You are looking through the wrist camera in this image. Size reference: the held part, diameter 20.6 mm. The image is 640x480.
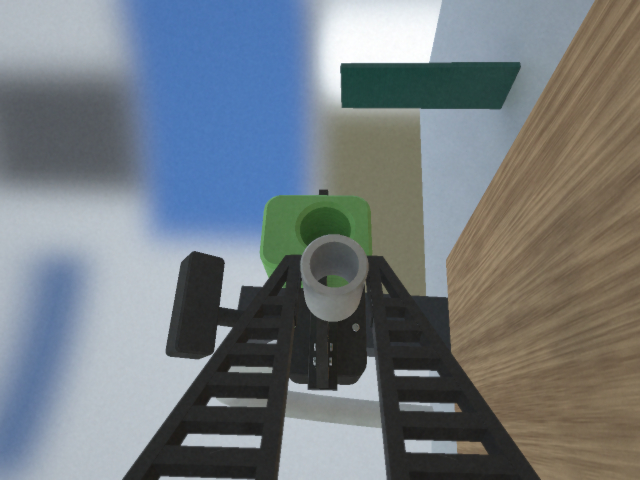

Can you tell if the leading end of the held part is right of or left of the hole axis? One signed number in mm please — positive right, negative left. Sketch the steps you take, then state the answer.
Leading end at [332, 293], hole at [325, 227]
Gap along the axis ≈ 7.3 mm
Pushed straight in, it lands at [332, 299]
Its miss has a component of 7.3 px right
Scale that way ≈ 2.48 px/mm
Offset = 7.3 / 2.48 = 2.9 mm
Final answer: 2.9
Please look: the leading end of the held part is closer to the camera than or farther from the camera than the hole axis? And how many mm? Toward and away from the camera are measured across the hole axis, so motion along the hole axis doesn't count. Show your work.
Leading end at [332, 293], hole at [325, 227]
Gap along the axis ≈ 7.3 mm
Pushed straight in, it lands at [332, 299]
Its miss has a component of 72.3 px closer to the camera
Scale that way ≈ 2.29 px/mm
Offset = 72.3 / 2.29 = 31.6 mm
Final answer: 31.6 mm closer
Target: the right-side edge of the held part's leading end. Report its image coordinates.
[360, 294]
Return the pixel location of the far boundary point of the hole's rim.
[325, 204]
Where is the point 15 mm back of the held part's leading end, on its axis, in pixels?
[333, 280]
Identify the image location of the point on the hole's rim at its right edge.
[351, 227]
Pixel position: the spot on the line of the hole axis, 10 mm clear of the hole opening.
[325, 215]
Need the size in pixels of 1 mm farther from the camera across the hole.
2.1
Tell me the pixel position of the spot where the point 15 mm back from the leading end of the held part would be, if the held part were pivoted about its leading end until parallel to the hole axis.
[333, 279]
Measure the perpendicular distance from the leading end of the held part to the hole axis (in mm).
31.7
